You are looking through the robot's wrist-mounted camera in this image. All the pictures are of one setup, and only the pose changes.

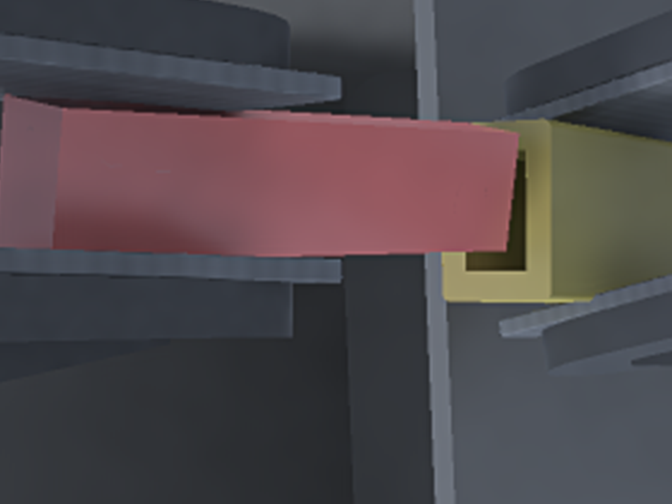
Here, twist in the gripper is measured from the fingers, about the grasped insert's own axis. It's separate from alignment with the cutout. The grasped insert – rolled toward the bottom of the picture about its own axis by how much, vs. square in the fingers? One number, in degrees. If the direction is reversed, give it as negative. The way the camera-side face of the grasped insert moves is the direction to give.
+12

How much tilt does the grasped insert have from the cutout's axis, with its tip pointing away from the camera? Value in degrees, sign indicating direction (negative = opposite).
-5

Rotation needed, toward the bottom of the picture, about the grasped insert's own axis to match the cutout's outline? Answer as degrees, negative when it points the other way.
-11

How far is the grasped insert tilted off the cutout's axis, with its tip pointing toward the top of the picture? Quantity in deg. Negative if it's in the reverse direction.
+4
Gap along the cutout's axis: 0.001 m

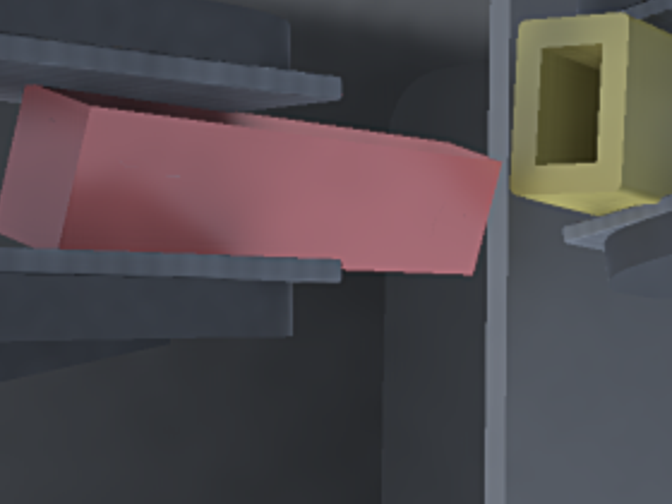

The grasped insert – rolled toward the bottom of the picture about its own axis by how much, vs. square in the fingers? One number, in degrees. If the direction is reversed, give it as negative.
+18

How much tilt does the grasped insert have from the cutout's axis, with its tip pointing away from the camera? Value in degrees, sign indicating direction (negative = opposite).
+2

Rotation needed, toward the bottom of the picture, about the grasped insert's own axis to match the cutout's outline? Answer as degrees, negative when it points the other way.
-18

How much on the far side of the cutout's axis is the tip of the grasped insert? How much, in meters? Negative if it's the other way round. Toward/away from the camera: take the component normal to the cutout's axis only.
+0.006

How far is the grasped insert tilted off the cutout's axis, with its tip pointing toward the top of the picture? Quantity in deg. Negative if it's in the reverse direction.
+5
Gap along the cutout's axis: 0.003 m

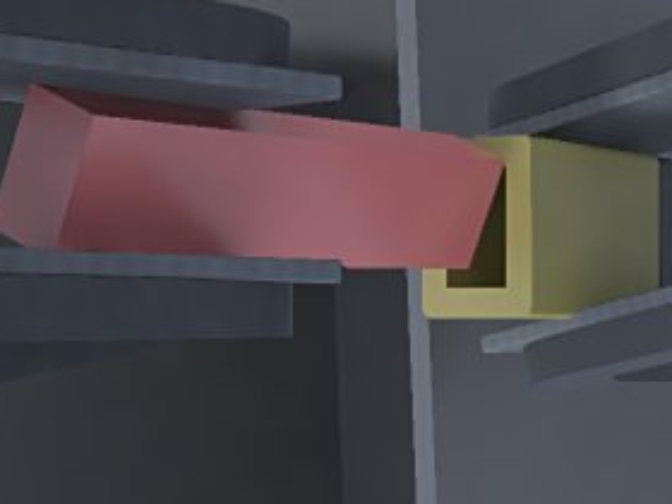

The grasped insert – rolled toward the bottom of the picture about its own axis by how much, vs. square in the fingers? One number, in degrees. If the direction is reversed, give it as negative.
+24

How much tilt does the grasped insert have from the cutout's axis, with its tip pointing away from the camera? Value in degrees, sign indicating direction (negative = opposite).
0

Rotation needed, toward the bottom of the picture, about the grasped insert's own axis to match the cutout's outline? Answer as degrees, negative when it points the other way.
-24

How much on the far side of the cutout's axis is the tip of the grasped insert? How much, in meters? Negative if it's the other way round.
+0.002

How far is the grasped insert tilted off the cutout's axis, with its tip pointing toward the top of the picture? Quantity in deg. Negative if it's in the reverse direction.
+1
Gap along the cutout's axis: 0.000 m

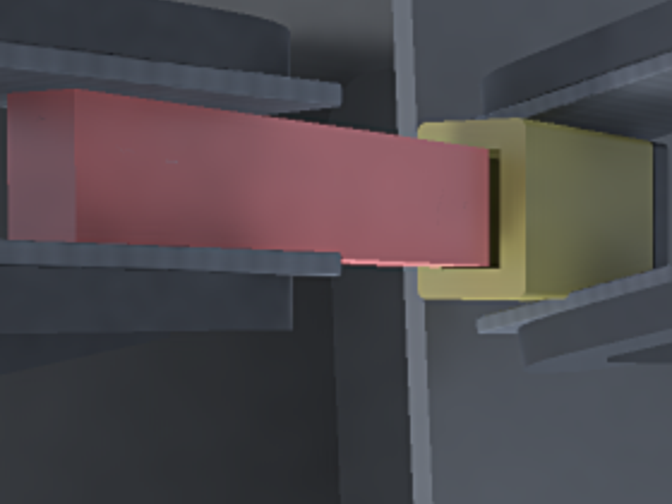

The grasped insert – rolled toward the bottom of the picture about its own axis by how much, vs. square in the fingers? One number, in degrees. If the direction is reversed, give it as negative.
0

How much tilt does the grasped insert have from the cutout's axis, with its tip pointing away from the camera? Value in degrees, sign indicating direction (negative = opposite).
0

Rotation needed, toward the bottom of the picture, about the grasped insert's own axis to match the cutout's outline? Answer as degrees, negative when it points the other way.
0

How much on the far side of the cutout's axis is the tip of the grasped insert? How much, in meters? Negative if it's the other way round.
0.000

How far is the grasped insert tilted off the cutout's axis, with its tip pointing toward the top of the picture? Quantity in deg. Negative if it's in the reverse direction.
0
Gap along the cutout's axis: 0.001 m

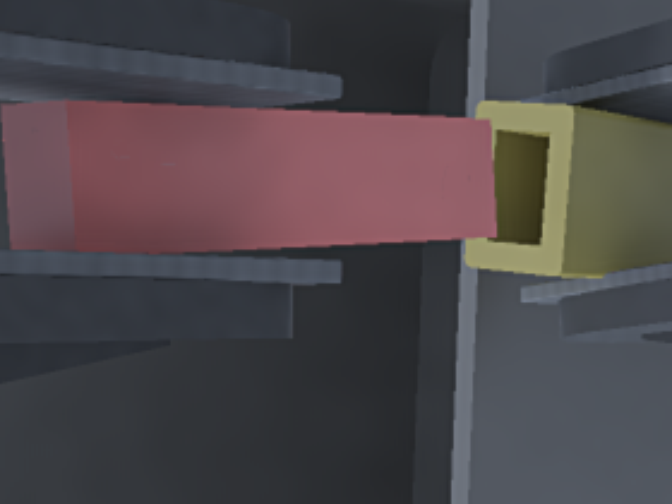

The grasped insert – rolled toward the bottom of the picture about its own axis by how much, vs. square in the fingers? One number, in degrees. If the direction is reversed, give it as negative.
0

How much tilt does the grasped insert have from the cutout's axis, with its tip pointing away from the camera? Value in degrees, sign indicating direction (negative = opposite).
+3

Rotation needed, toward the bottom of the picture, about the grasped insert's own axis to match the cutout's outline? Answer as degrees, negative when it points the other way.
+6

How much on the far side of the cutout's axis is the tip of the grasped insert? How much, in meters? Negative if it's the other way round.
-0.003

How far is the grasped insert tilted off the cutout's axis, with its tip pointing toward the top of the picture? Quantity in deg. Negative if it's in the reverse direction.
+4
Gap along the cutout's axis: 0.010 m

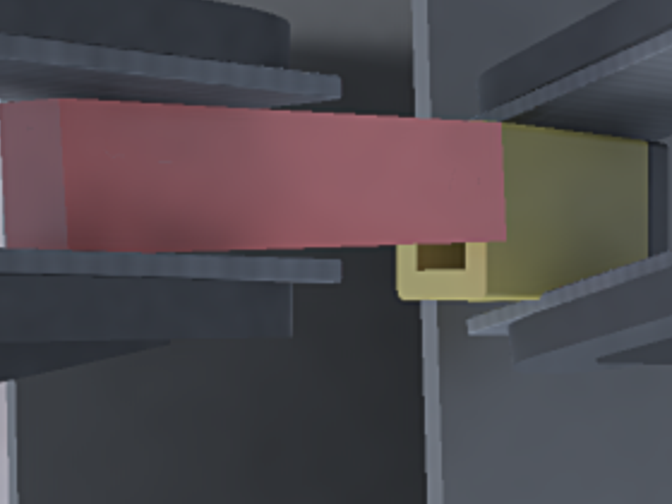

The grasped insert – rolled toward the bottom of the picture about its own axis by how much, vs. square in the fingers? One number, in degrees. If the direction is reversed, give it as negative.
0

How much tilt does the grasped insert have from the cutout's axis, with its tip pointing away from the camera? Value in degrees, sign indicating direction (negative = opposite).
+7

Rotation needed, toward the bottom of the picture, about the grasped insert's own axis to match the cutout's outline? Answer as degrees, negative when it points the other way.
0

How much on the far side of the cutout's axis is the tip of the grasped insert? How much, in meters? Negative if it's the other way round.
-0.005

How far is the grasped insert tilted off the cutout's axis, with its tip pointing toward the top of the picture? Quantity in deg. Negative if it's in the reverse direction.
+3
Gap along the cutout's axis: 0.001 m

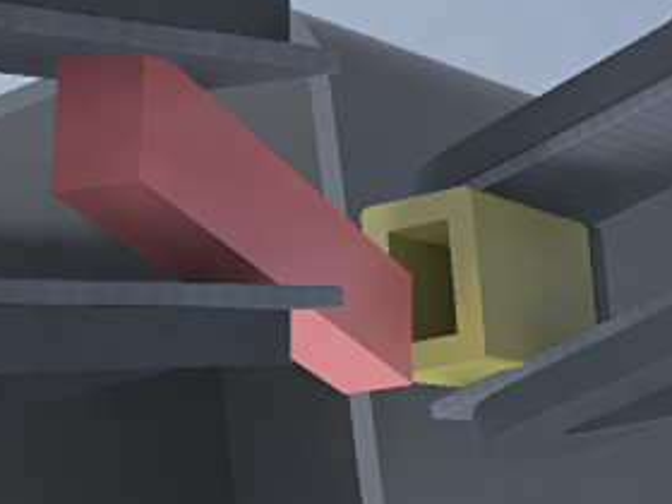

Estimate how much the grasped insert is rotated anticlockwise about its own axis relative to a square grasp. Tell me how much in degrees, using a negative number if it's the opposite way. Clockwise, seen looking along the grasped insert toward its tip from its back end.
+9

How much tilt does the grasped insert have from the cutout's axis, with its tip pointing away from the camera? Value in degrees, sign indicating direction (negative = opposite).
+8

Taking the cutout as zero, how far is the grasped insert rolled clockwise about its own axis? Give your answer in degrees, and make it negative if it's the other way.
-2

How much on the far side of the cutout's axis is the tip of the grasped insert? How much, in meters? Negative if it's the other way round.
+0.001

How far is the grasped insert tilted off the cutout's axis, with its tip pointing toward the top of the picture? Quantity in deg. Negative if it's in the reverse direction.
-15
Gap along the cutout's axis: 0.004 m

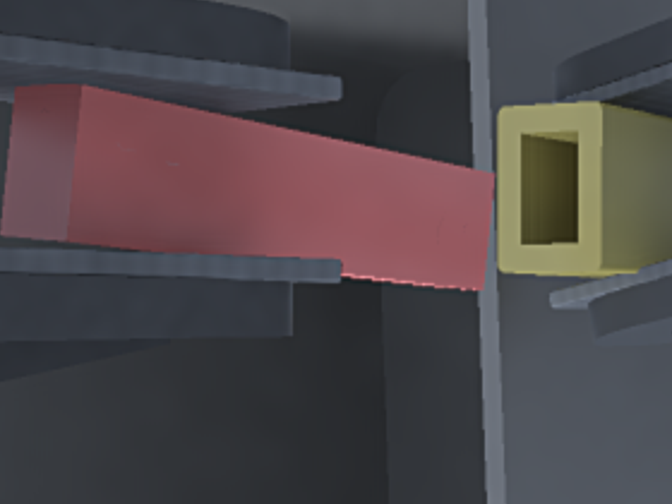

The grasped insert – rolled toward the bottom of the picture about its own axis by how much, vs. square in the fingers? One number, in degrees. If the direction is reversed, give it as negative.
+5

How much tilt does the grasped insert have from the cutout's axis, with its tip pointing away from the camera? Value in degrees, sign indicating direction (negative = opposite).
-1

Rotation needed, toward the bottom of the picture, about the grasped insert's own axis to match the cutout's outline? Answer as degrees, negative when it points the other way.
-5

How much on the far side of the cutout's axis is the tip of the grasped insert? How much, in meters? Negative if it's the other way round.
0.000

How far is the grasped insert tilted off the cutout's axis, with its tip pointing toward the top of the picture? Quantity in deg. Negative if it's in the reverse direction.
-3
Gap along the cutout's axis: 0.012 m
